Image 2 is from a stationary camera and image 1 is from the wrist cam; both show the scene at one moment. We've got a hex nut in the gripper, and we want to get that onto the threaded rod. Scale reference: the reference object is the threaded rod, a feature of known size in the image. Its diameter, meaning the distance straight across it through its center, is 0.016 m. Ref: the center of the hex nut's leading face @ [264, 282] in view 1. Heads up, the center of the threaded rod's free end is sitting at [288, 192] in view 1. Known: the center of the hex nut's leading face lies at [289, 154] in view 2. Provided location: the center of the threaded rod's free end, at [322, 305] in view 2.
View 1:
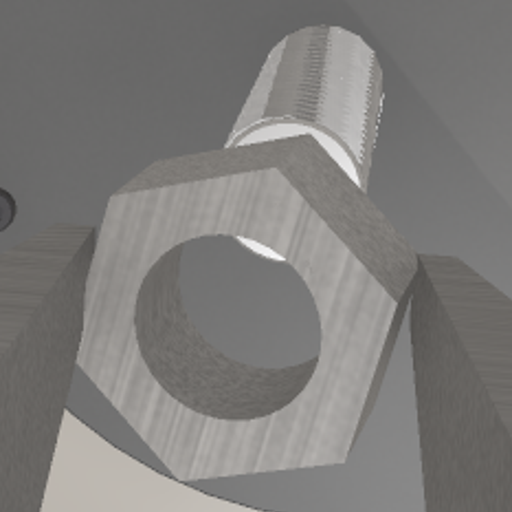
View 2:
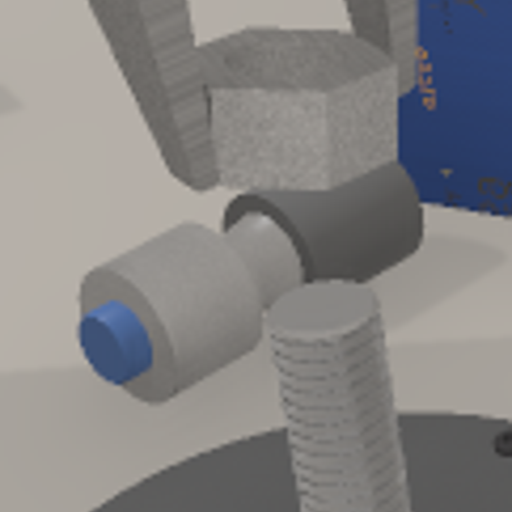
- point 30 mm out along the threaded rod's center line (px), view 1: [260, 283]
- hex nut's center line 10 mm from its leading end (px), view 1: [237, 315]
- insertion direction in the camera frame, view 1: [0.19, -0.20, 0.96]
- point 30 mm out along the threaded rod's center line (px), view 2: [288, 109]
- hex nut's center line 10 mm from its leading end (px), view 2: [286, 84]
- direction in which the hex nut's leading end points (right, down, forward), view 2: [-0.02, 0.93, 0.38]
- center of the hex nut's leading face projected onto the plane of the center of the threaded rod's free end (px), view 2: [313, 299]
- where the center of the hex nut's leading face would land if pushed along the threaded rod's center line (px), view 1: [285, 214]
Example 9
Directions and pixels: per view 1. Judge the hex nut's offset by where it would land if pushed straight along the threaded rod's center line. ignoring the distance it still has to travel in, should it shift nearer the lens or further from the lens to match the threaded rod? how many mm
nearer the lens, 2.4 mm
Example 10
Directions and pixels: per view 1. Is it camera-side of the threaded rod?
No.
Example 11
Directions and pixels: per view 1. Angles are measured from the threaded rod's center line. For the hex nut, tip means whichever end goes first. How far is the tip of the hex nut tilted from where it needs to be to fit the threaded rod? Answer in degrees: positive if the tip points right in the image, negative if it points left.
+8°
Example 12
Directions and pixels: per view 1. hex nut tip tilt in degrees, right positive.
8
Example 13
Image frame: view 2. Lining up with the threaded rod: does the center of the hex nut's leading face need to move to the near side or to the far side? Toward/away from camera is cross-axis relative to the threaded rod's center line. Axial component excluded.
near side
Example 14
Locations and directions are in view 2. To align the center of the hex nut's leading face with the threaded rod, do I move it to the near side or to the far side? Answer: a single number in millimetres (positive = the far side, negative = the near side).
-2.2
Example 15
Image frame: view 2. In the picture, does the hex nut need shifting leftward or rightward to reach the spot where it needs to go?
It needs shifting rightward.
